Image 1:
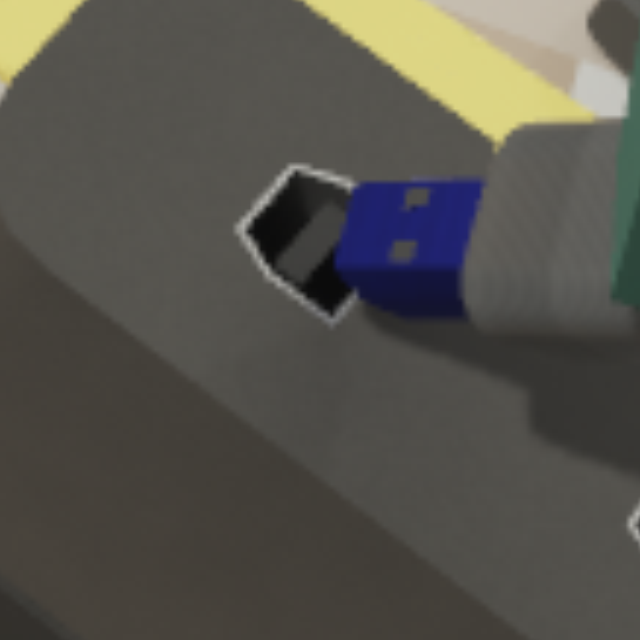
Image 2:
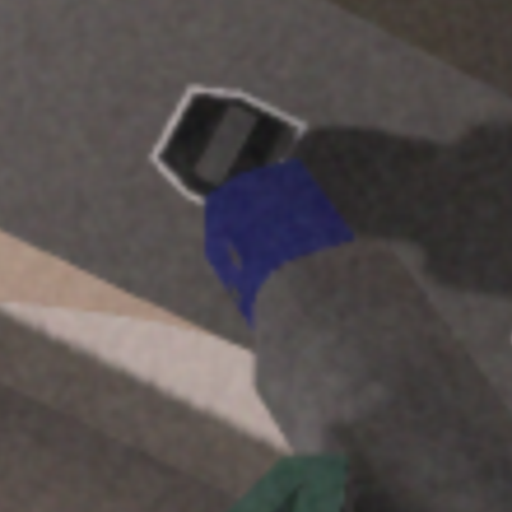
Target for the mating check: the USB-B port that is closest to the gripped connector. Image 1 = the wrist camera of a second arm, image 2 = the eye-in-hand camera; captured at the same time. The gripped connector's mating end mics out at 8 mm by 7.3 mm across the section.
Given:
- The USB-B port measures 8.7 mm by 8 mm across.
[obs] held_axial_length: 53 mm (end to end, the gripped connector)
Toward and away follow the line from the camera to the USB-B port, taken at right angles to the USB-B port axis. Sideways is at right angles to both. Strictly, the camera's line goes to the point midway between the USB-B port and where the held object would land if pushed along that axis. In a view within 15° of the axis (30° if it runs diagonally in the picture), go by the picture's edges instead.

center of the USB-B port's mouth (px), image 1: (319, 236)
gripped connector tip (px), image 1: (380, 243)
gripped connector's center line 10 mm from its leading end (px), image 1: (504, 242)
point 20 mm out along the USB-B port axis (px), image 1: (434, 94)
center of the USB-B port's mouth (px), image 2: (224, 149)
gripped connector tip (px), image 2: (249, 210)
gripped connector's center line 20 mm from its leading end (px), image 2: (373, 394)
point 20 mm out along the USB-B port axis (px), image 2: (186, 273)
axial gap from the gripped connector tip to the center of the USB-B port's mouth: 5.2 mm
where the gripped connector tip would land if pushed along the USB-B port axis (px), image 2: (257, 180)
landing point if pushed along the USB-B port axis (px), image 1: (351, 277)

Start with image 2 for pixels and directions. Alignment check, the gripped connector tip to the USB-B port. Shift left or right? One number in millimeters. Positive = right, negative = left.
-3.0

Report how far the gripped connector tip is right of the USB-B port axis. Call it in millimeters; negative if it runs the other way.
3.0

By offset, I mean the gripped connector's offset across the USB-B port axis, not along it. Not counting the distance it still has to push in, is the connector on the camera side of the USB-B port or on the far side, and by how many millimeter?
On the far side, 1.7 mm.

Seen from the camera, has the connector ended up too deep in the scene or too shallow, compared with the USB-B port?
Too deep

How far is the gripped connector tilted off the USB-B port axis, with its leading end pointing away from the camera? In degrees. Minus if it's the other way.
-9

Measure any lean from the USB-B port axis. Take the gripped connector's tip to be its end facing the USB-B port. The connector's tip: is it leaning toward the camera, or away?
toward

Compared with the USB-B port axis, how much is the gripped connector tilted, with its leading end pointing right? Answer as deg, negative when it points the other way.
-33

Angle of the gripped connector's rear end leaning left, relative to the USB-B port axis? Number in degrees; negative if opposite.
-33

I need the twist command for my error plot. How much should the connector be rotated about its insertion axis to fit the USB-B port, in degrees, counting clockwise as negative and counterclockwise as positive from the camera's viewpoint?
-30°
